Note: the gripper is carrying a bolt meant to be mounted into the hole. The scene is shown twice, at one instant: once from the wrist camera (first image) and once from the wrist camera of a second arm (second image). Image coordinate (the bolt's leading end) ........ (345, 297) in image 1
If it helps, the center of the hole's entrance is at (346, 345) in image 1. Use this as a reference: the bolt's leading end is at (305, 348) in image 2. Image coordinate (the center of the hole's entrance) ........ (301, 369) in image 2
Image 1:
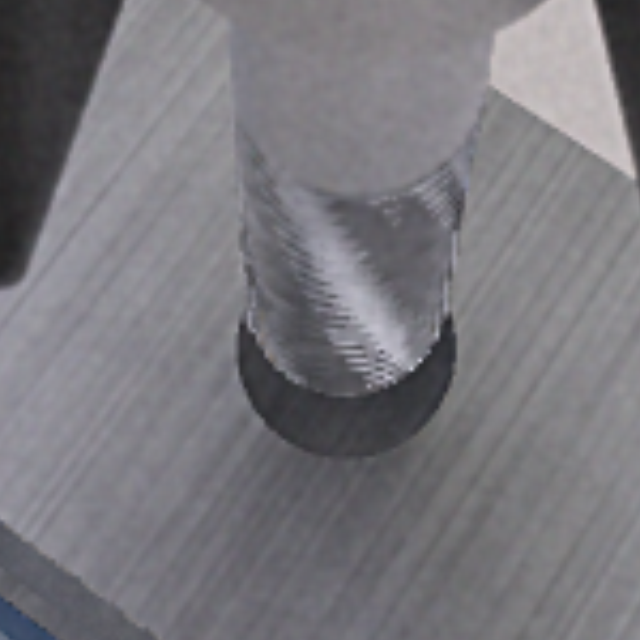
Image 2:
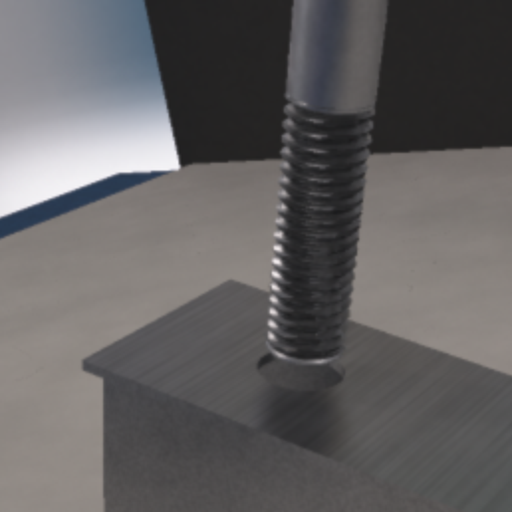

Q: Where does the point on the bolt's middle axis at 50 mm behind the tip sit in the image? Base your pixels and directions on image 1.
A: (359, 61)
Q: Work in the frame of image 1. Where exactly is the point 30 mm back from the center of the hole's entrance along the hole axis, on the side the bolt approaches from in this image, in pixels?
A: (358, 230)
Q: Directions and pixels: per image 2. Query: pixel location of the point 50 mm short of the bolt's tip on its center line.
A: (331, 88)
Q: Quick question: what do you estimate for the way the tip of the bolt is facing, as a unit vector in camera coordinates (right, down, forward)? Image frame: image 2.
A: [-0.10, 0.83, 0.55]
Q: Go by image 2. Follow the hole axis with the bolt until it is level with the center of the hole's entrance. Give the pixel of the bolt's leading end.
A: (302, 374)
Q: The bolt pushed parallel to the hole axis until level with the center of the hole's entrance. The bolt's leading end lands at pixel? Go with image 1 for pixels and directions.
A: (344, 317)
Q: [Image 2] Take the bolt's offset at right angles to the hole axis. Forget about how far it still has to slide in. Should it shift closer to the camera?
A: No
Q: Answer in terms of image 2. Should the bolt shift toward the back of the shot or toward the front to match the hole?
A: Toward the back
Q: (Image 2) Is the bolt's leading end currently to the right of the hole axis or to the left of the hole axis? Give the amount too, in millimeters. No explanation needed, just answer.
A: 0 mm
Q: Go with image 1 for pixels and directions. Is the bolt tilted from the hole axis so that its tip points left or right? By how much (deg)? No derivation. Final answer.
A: right, 1°
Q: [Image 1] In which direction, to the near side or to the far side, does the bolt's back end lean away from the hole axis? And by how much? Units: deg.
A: 0°
